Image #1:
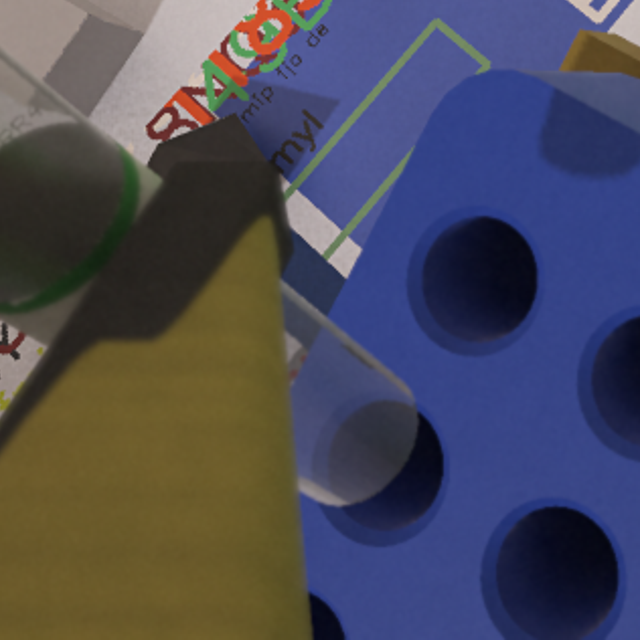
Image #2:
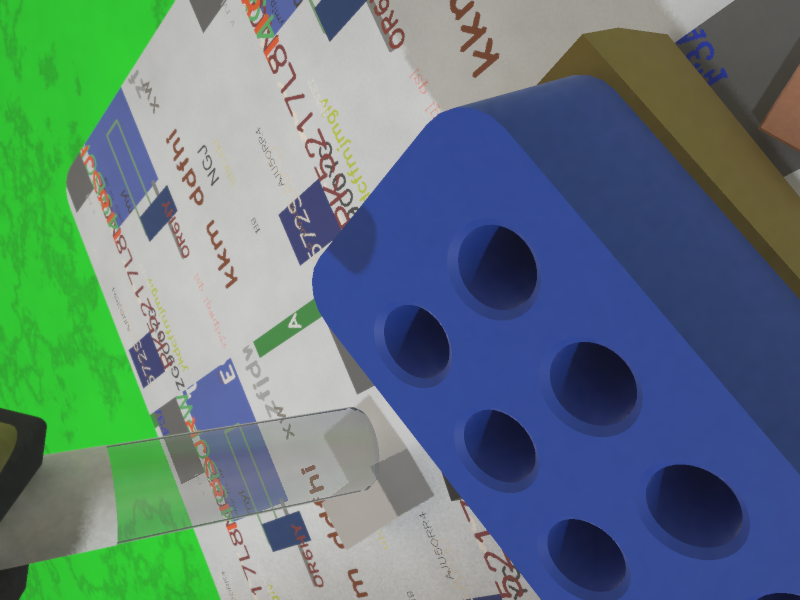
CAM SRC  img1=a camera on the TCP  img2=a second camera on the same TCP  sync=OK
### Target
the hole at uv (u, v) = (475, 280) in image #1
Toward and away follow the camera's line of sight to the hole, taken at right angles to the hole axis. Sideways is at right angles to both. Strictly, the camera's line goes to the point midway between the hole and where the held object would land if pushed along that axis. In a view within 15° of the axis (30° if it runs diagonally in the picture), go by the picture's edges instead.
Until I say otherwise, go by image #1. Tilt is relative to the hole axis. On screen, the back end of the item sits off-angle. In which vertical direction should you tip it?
Down
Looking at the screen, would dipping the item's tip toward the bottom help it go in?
No
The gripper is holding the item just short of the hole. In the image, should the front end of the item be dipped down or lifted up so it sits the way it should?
up
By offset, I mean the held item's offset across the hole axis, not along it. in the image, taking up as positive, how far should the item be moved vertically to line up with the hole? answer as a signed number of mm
+9.9 mm
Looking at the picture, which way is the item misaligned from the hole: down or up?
Down
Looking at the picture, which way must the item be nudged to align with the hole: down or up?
Up
